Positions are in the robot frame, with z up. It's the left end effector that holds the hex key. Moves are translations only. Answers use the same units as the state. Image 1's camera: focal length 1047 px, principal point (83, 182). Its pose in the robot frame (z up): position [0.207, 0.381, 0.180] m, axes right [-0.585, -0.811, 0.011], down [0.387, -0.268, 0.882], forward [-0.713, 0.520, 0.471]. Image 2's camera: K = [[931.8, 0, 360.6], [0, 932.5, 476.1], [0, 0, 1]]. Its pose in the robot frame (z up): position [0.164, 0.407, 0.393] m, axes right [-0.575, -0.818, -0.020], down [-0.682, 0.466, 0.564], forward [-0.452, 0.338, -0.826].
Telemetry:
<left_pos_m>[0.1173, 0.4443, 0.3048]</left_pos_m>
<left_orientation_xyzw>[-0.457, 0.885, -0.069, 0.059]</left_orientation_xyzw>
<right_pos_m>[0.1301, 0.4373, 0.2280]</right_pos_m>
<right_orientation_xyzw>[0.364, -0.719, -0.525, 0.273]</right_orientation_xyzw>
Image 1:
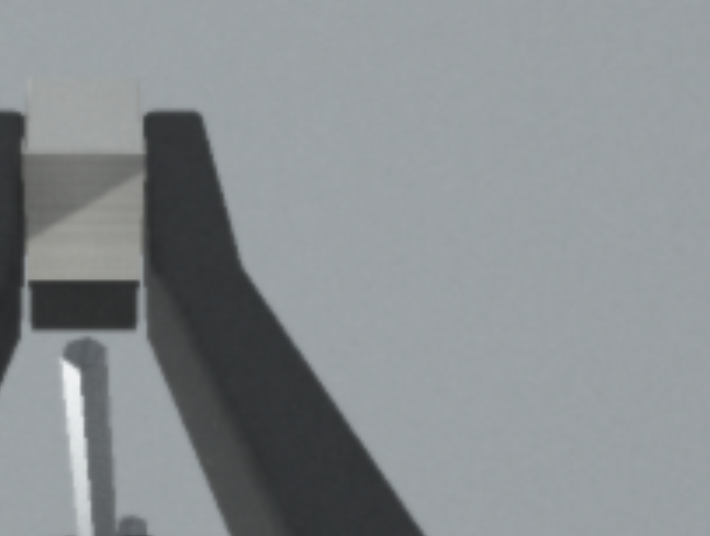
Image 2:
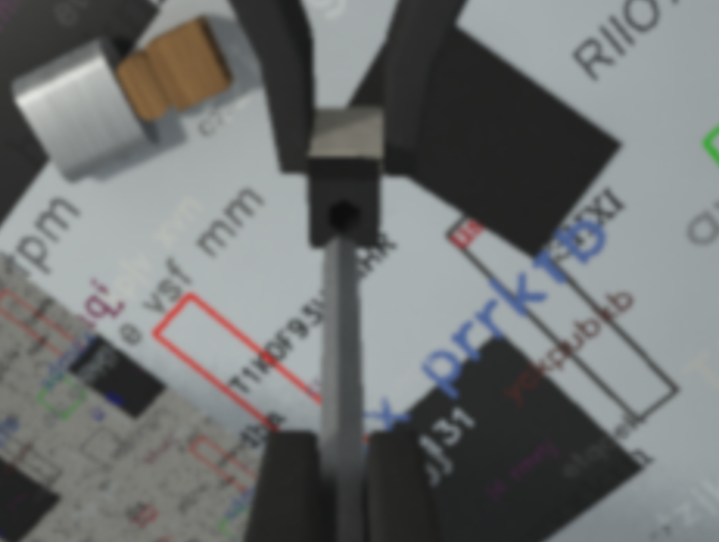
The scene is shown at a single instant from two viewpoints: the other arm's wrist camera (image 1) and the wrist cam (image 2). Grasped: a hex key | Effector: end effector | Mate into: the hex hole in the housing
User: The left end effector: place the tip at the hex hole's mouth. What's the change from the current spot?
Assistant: [0.0016, -0.0013, -0.0100]
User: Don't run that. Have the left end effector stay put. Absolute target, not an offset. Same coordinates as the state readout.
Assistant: [0.1173, 0.4443, 0.3048]
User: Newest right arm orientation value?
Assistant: [0.364, -0.719, -0.525, 0.273]
